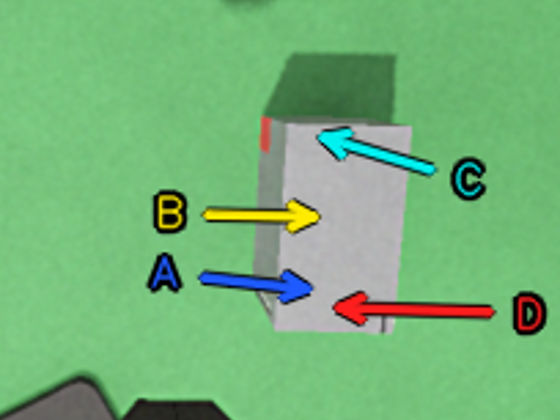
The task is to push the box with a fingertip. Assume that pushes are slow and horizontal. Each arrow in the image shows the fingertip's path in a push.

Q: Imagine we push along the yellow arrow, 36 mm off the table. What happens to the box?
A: It slides along with almost no turn.

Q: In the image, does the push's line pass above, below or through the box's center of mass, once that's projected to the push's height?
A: Through it

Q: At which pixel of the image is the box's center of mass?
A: (322, 216)
